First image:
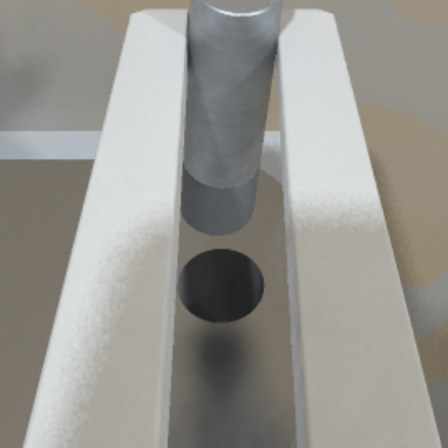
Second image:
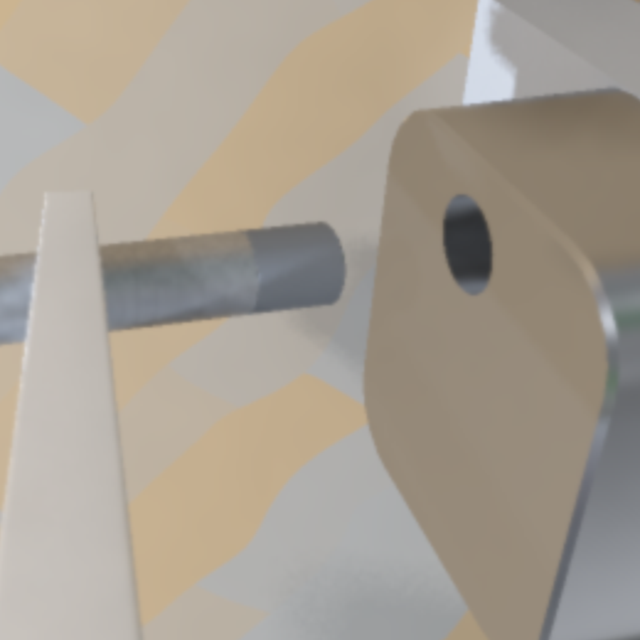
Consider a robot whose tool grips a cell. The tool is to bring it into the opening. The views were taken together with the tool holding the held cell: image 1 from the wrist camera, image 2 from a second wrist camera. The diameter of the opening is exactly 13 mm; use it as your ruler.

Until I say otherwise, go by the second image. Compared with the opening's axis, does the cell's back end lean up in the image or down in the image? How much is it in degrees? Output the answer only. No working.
up, 1°

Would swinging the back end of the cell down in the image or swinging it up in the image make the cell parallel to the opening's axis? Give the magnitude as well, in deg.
down, 1°
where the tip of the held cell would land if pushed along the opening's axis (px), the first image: (217, 280)
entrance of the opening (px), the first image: (220, 284)
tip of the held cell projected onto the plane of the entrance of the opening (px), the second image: (463, 244)
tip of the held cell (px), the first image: (216, 204)
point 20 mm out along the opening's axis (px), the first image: (219, 200)
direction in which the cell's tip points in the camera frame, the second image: [0.97, -0.10, 0.21]
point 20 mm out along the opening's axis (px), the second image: (315, 265)
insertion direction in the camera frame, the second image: [0.98, -0.13, 0.12]
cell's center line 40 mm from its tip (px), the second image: (15, 298)

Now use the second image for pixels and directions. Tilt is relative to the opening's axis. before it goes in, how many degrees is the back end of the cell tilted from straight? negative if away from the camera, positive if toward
+5°

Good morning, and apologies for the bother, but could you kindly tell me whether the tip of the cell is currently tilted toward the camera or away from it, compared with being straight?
Away
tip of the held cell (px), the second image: (328, 262)
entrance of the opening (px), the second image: (466, 244)

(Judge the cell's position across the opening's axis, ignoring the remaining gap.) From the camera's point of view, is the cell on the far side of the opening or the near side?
The far side

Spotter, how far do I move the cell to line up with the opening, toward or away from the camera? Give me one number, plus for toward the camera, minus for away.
+1 mm
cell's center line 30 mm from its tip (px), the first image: (230, 62)
